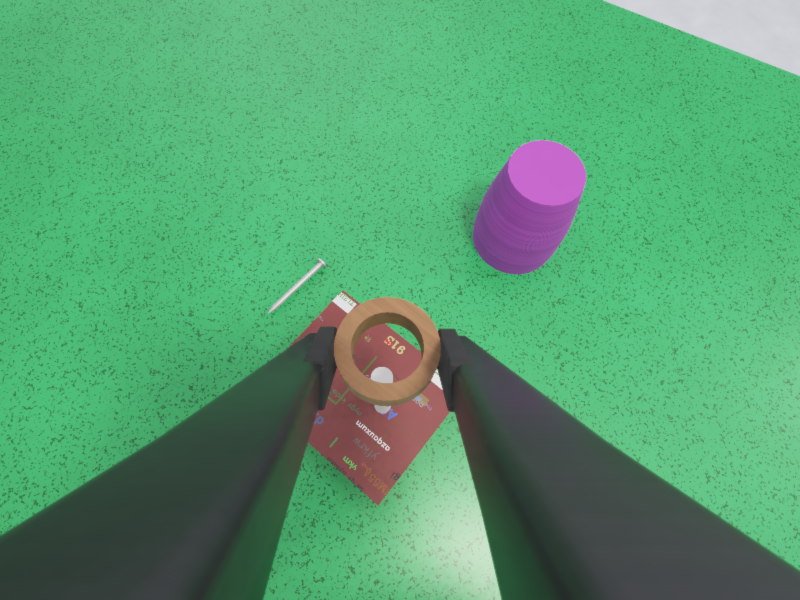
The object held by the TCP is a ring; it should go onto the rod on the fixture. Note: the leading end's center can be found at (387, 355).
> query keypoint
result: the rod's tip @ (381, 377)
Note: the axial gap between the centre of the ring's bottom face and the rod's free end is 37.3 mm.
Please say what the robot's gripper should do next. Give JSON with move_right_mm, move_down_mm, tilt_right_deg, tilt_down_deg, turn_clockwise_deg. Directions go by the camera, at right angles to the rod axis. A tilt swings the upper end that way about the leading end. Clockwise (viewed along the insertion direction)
{"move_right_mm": -1.8, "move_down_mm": -1.6, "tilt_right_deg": 0, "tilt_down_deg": 0, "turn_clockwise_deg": 0}
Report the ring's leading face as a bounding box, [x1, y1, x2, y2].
[337, 309, 437, 406]
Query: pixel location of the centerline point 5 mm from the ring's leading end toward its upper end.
(387, 351)
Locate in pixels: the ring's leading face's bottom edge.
(386, 406)
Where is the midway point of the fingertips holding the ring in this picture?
(387, 347)
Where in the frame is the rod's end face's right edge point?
(393, 377)
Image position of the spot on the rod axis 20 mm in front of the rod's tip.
(381, 364)
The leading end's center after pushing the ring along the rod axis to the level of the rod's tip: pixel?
(386, 382)
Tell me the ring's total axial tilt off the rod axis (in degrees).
0
